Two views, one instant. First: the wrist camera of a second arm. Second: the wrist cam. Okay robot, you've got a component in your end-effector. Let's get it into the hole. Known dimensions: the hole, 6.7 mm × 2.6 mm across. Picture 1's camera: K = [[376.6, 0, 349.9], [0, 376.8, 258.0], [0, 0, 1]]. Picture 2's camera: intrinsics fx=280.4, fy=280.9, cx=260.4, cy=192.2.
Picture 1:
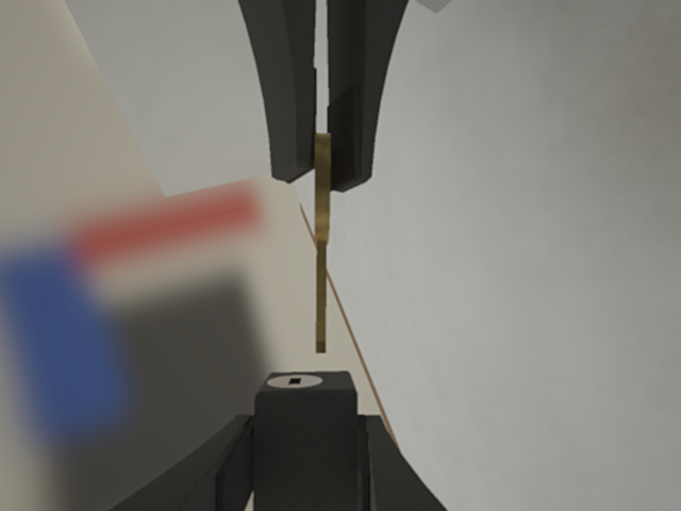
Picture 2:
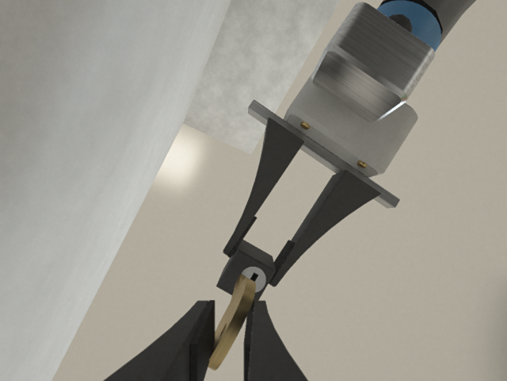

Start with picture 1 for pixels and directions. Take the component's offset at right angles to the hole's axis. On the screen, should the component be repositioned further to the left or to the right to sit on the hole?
It should be repositioned further to the left.
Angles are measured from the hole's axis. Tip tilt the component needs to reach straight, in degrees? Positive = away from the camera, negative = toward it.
+1.6°
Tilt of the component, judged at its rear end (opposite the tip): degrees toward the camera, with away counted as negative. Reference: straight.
-1.6°
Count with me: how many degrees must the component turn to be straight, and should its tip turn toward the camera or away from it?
1.6 degrees, away from the camera.
